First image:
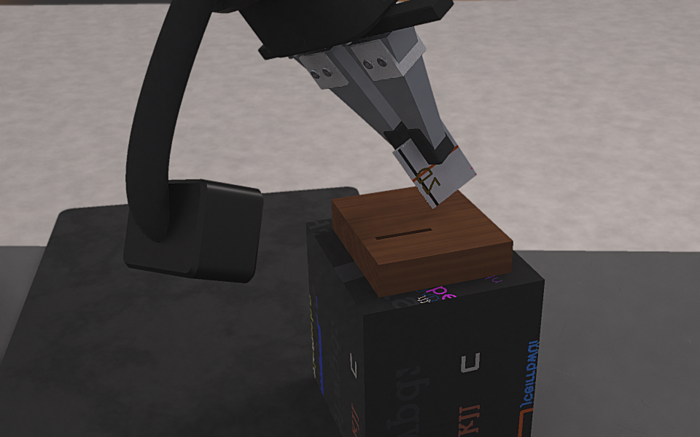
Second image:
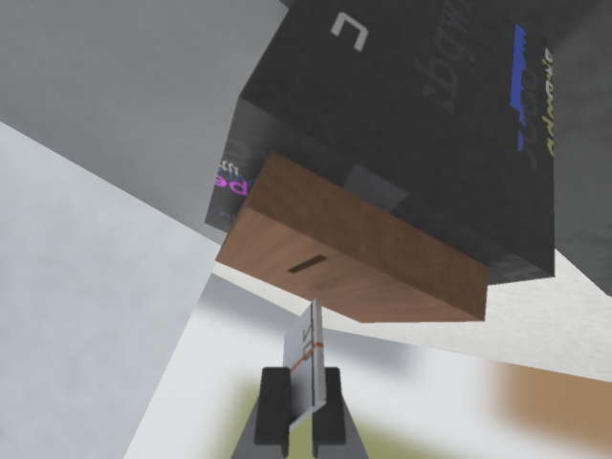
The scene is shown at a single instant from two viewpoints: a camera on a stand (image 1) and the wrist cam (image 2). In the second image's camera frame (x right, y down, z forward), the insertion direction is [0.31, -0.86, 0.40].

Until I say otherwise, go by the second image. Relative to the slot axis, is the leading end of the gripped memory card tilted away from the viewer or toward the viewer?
away

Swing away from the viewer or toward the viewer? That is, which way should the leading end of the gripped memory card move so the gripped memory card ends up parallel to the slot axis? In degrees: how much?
29° toward

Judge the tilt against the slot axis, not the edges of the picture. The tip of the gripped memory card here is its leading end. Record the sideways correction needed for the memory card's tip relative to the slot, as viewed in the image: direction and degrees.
Right, 14°

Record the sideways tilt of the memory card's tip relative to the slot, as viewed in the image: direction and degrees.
Left, 14°

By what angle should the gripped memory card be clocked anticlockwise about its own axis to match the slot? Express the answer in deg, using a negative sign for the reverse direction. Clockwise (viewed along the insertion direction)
0

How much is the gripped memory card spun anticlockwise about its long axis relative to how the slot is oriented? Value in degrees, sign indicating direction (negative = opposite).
0

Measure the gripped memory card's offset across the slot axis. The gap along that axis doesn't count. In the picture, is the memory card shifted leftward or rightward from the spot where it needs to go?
It's shifted rightward.

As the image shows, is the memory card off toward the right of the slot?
Yes

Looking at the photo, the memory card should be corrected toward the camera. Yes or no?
Yes

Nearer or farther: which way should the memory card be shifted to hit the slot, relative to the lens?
Nearer

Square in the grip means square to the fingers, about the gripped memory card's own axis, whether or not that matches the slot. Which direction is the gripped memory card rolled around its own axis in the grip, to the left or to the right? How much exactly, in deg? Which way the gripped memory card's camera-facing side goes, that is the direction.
27° right

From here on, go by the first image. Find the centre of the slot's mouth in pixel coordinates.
(404, 233)

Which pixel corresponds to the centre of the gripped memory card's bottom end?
(454, 191)

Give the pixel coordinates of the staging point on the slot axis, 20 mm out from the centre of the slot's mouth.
(404, 189)

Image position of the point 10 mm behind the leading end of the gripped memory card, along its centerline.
(442, 174)

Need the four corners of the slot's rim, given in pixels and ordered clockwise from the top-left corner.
(374, 237), (430, 227), (432, 230), (376, 239)

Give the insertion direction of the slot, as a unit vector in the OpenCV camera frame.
[0.02, 0.90, 0.44]

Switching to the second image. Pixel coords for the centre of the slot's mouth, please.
(304, 265)

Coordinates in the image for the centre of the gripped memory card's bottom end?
(301, 318)

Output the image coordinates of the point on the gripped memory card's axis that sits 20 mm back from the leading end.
(301, 375)

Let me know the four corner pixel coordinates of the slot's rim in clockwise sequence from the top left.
(286, 270), (319, 254), (329, 258), (293, 273)

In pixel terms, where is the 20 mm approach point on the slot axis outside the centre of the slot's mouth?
(278, 341)

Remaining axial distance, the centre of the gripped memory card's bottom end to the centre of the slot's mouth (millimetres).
8.8 mm

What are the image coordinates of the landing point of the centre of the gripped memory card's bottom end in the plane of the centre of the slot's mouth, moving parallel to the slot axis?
(309, 294)

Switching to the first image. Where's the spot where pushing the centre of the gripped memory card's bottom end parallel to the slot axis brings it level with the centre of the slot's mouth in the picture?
(453, 209)
